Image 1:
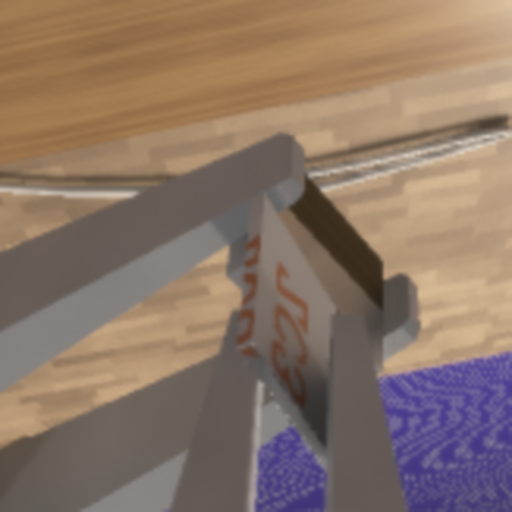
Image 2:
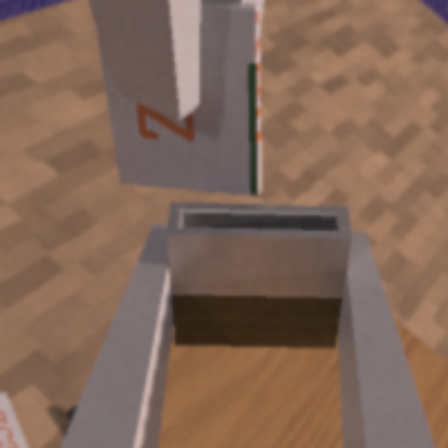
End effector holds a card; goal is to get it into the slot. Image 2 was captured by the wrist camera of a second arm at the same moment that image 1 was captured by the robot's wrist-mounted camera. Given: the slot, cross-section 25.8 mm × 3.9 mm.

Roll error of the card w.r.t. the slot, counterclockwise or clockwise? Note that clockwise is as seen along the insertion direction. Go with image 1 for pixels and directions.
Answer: Clockwise

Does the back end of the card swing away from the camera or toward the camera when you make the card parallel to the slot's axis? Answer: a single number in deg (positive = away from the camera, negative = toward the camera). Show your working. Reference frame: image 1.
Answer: If it were straight, the card would be seen about 40° from end-on
It's seen about 36° from end-on
Its back end leans 40 - 36 = 4° toward the camera, so its leading end points away from the camera
Answer: 4

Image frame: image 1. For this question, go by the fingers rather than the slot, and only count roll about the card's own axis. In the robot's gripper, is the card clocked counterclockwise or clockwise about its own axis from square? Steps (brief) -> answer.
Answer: Across its leading end, its midline runs from (291, 261) to (304, 256)
Square in the fingers, that would run from (290, 258) to (305, 259)
So it's rolled about 29° counterclockwise
Answer: Counterclockwise

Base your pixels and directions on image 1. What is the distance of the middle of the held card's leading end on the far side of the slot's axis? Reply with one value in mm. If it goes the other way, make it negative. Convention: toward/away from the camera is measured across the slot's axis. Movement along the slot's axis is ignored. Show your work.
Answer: Image 1: leading end at (298, 259), slot at (307, 325)
Image 2: leading end at (190, 187), slot at (259, 219)
Let g be the gap along the axis, d the offset away from image 1's camera, and s the offset to the right in image 1
s ≈ -2.1 mm
In image 1 it looks -9.4 mm out along the axis: 0.68 g + 0.73 d + 0.01 s = -9.4
In image 2 it looks 5.0 mm out along the axis: 0.77 g - 0.4 d + 0.5 s = 5.0
Solving: g = 0.8 mm, d = -13.6 mm
Answer: -13.6

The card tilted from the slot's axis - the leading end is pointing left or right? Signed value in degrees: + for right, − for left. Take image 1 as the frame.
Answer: -1

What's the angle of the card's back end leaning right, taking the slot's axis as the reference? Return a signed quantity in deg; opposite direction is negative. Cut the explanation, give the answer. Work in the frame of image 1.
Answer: 1
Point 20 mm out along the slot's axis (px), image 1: (302, 421)
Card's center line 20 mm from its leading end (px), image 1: (294, 349)
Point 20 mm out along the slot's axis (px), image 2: (263, 114)
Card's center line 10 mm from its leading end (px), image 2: (186, 135)
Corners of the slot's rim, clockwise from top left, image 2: (182, 210), (336, 214), (338, 229), (180, 225)
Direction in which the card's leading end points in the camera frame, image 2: [0.00, 0.73, 0.69]
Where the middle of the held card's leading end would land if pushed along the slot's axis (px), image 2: (190, 191)
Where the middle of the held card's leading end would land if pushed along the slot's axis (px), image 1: (298, 255)
